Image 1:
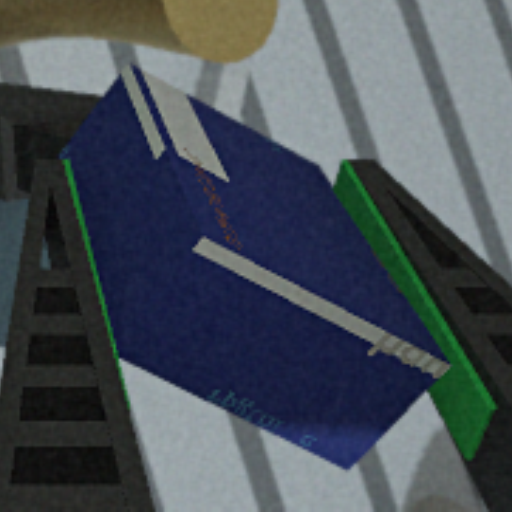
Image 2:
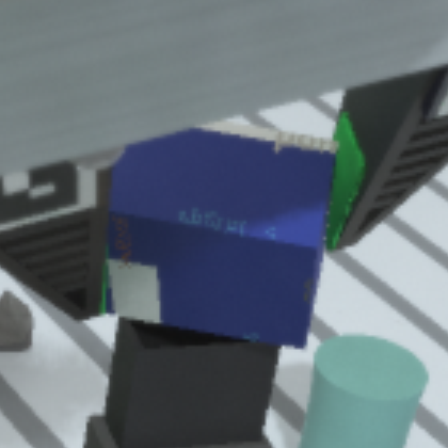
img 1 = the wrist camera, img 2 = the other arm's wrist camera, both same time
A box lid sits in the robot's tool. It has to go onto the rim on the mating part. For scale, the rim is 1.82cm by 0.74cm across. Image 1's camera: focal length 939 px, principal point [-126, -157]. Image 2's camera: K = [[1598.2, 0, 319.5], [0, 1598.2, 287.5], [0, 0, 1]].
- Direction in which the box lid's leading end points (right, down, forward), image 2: [-0.06, 0.45, 0.89]
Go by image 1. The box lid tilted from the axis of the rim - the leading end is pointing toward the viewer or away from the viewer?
Away
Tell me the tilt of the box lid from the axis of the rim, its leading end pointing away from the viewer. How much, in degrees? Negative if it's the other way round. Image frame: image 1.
11
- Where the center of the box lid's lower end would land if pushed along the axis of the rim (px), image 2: [208, 322]
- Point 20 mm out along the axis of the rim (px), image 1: [272, 196]
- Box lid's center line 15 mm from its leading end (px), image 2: [214, 222]
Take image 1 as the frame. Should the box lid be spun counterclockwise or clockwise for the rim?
Counterclockwise
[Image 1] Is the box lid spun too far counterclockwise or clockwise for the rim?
Clockwise
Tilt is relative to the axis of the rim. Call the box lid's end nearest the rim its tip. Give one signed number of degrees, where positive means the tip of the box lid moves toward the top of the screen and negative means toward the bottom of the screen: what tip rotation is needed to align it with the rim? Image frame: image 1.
-32
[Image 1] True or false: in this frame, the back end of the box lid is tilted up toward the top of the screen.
False
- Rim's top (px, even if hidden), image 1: [147, 166]
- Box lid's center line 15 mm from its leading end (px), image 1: [234, 262]
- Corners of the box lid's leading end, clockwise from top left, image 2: [128, 218], [324, 253], [305, 351], [103, 314]
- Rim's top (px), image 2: [200, 329]
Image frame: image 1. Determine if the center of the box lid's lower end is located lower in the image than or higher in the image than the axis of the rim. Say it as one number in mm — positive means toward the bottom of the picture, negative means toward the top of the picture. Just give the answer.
-1.7
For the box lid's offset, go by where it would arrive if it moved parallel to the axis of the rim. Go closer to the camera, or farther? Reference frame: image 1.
Closer.
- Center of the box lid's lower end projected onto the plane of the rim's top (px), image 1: [157, 152]
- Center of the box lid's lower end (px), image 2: [215, 283]
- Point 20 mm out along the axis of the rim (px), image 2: [227, 180]
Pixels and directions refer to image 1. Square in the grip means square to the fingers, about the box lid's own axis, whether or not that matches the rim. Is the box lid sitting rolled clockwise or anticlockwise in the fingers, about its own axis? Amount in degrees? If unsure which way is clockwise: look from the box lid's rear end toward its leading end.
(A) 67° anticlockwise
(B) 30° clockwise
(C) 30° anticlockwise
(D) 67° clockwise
B
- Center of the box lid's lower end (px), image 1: [187, 158]
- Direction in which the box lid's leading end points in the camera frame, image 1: [0.03, -0.31, 0.95]
